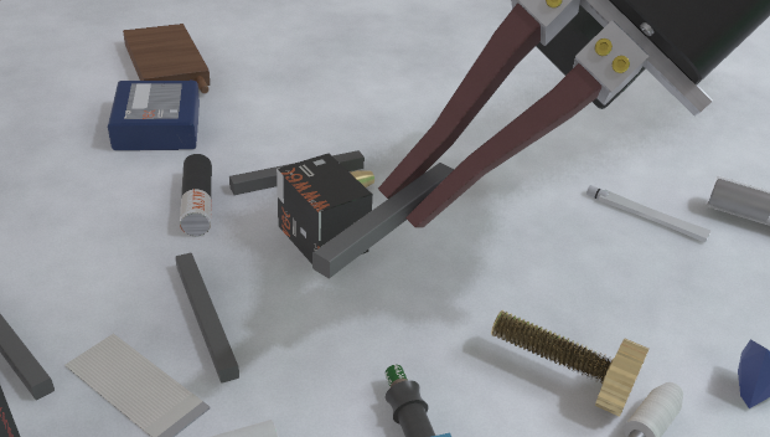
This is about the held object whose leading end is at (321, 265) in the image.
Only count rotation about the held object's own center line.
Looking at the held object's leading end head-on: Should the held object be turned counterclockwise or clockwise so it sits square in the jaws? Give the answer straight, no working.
Clockwise
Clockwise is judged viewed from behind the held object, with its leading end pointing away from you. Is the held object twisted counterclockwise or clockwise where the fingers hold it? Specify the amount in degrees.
Clockwise, 25.6 deg
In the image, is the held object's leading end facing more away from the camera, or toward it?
Toward
